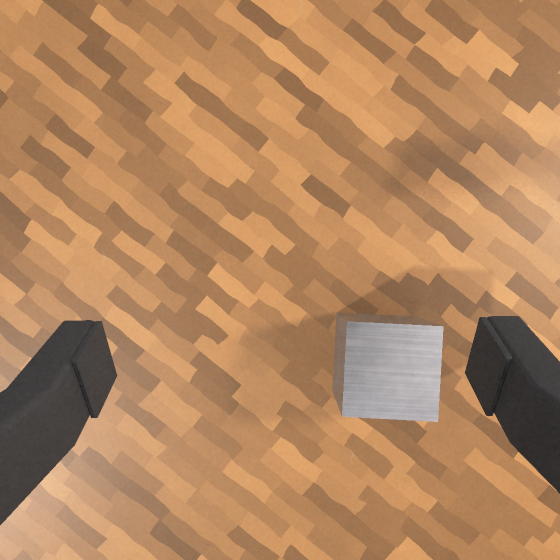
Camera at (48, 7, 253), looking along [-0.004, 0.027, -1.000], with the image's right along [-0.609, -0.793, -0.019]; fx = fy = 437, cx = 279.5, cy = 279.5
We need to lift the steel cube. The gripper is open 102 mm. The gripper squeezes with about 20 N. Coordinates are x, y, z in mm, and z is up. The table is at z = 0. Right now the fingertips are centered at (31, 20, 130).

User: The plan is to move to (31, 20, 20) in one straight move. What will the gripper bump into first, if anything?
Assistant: The steel cube
